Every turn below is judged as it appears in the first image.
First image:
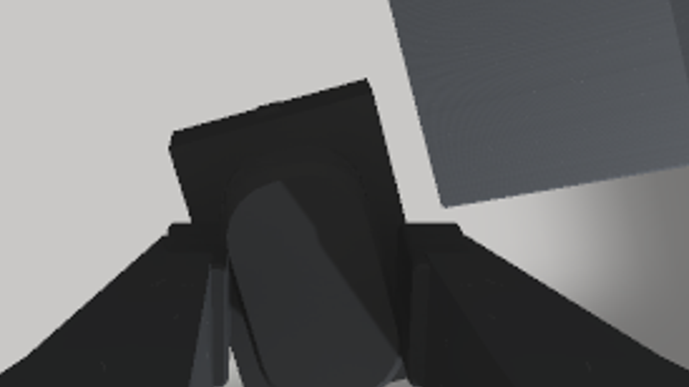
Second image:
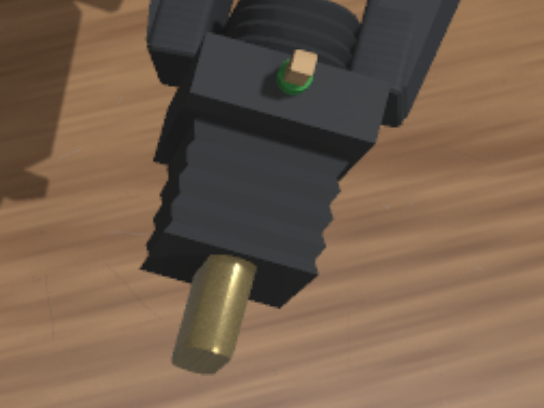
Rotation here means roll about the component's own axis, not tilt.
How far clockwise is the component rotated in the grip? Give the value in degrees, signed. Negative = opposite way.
-15.7
